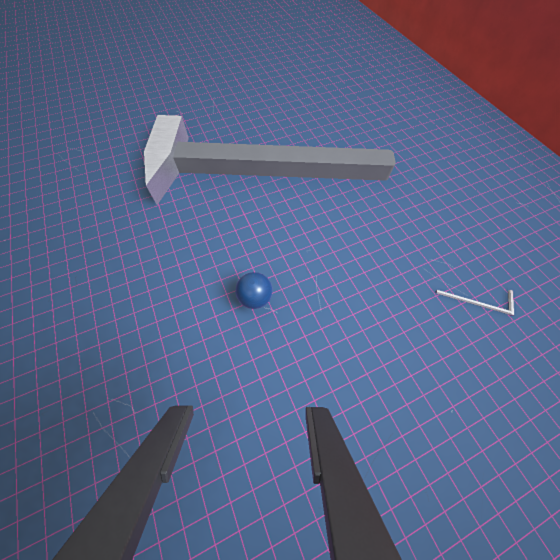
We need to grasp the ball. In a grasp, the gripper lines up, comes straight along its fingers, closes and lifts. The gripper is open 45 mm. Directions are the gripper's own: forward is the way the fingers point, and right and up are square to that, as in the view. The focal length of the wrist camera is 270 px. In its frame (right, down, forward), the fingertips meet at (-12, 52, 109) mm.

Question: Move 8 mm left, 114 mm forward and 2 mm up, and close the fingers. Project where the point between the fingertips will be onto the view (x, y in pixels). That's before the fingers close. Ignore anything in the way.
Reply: (253, 296)

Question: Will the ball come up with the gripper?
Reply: No.

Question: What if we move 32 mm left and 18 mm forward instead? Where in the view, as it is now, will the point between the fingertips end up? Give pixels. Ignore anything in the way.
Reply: (184, 379)

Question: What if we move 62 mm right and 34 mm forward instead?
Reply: (374, 360)

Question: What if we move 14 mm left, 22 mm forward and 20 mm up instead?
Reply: (222, 337)

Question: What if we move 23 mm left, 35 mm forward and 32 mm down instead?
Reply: (215, 405)
